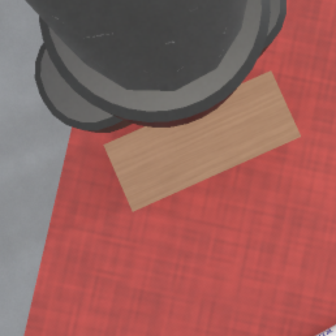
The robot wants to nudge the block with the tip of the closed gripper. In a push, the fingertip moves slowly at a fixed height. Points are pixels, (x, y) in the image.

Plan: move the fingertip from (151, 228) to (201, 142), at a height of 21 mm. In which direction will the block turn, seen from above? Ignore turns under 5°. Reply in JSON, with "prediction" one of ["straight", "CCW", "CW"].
{"prediction": "CW"}
